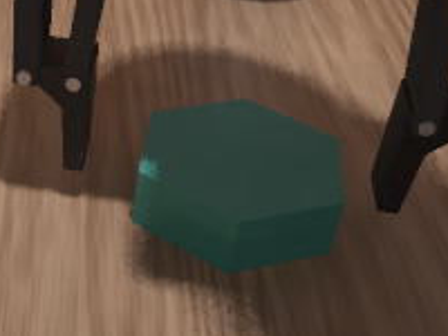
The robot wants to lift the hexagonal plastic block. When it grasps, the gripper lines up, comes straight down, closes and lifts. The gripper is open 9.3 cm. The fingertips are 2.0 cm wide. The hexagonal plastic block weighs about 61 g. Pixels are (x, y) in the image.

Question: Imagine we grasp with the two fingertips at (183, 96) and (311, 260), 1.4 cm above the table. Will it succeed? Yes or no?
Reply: Yes
